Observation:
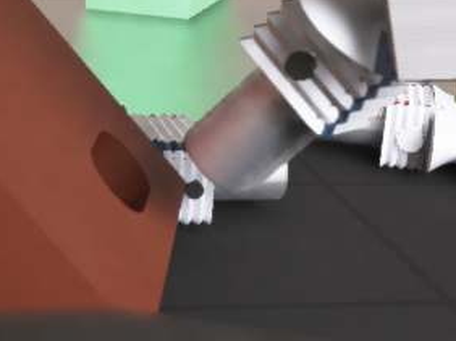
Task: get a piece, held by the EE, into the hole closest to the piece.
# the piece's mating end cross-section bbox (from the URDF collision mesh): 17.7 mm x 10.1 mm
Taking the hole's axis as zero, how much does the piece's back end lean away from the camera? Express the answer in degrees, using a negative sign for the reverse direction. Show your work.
If it were straight, the piece would be seen about 78° from end-on
It's seen about 71° from end-on
Its back end leans 78 - 71 = 7° nearer to the camera, so its leading end points further from the camera
=> -7
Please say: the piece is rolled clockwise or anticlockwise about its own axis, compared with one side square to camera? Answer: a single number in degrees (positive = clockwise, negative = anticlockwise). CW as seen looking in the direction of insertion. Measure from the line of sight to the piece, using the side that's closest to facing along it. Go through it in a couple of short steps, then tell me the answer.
Across its leading end, its midline runs from (198, 133) to (244, 190)
Square to the camera, that would run from (196, 133) to (246, 189)
So it's rolled about 9° clockwise
=> +9
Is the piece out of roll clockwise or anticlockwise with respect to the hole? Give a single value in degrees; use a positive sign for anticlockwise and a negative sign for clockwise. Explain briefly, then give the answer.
Across its leading end, its midline runs from (198, 133) to (244, 190)
Matched to the hole, that would run from (194, 135) to (247, 187)
So it's rolled about 20° clockwise
=> -20
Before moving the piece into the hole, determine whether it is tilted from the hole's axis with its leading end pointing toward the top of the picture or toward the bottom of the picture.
down
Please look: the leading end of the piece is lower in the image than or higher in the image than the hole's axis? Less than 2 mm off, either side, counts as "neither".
lower
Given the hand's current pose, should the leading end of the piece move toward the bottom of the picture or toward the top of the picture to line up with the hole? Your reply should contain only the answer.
up
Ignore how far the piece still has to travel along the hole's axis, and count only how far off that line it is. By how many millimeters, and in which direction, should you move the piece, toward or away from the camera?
2.8 mm away from the camera
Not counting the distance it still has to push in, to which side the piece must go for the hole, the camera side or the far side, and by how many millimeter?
To the far side, 2.8 mm.
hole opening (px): (121, 170)
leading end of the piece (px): (221, 161)
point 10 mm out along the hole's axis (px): (178, 126)
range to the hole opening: 14.8 cm
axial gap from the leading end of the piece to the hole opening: 12.2 mm
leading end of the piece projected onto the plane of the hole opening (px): (148, 216)
